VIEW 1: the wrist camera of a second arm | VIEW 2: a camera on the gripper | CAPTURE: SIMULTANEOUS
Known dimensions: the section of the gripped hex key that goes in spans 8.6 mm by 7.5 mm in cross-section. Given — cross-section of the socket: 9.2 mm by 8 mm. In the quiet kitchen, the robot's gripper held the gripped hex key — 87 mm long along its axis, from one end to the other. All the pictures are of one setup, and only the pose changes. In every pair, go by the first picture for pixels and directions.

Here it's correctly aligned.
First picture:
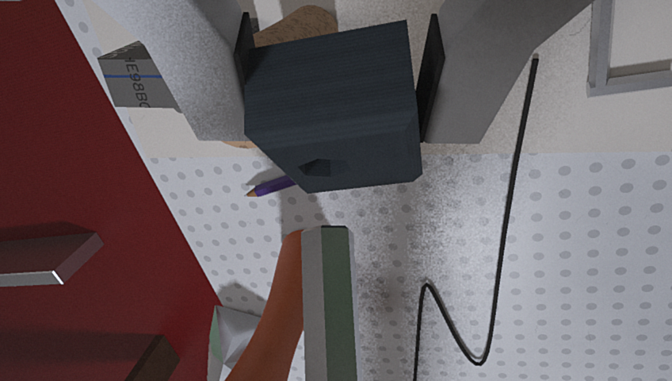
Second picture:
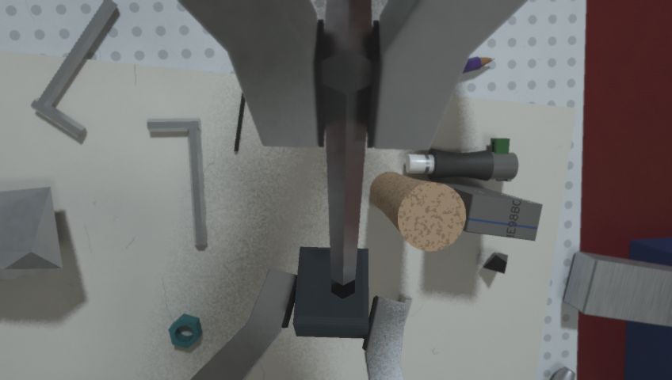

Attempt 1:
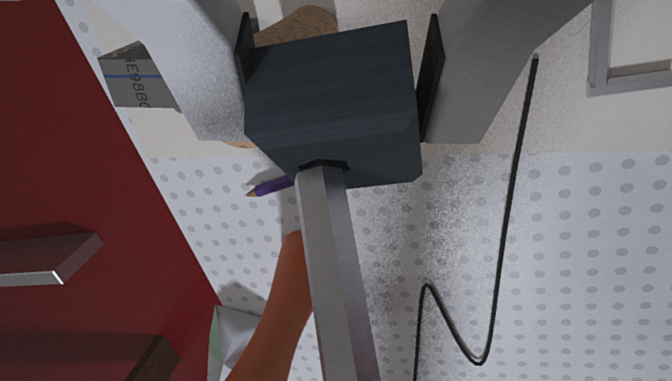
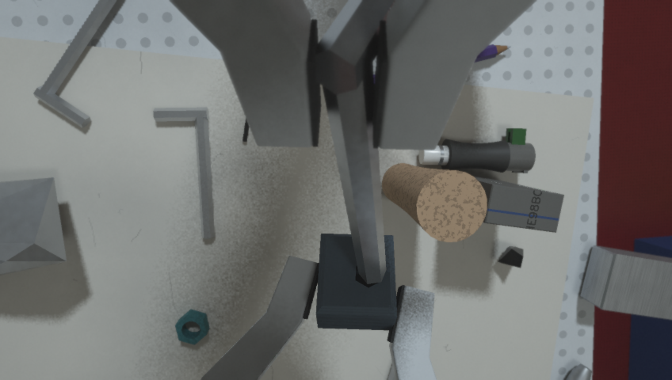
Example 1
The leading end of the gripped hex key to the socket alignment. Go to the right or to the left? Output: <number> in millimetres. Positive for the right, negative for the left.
1.2
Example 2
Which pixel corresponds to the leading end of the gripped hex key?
[317, 173]
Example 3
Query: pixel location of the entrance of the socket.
[324, 168]
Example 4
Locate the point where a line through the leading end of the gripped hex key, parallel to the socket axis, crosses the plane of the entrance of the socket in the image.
[317, 169]

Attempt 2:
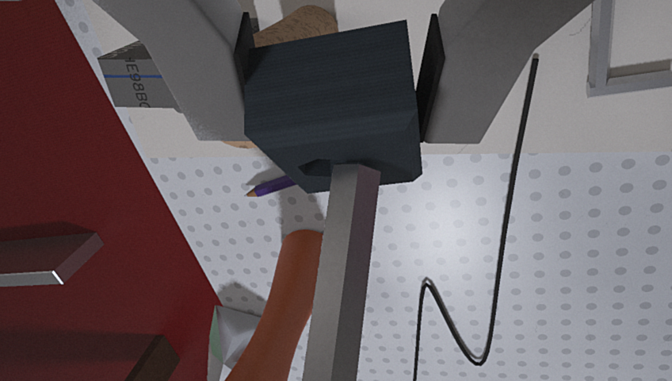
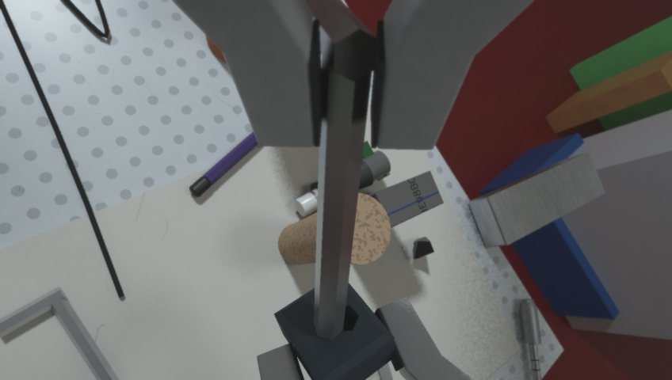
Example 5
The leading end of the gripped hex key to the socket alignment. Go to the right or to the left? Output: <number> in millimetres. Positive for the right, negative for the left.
-5.2
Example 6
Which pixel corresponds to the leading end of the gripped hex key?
[356, 169]
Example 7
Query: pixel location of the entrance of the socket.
[324, 168]
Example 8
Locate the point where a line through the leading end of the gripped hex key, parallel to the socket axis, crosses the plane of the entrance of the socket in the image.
[355, 164]

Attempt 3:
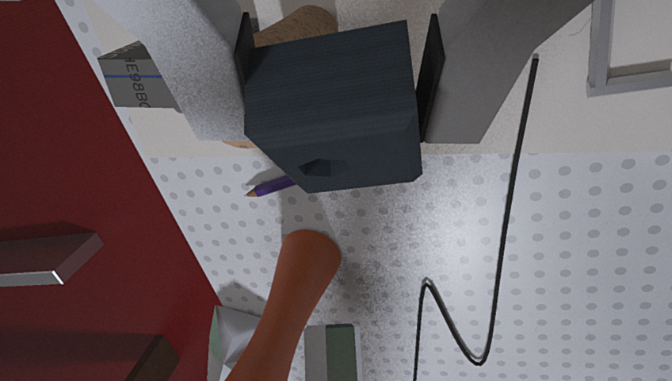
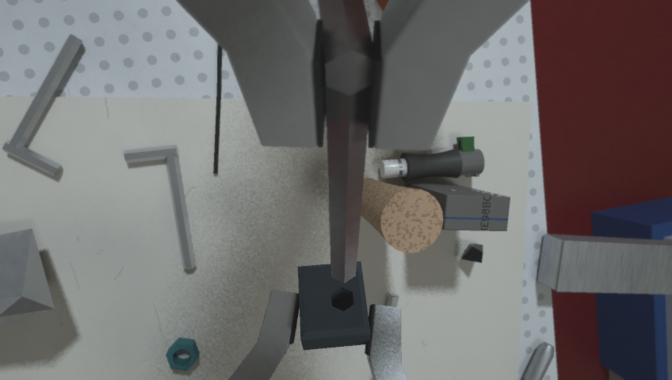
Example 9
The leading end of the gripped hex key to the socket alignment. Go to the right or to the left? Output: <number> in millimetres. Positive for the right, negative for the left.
0.0
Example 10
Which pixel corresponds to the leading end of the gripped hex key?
[332, 324]
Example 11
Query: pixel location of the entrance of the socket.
[324, 168]
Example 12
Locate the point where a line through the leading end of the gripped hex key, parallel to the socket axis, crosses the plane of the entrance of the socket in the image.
[324, 168]
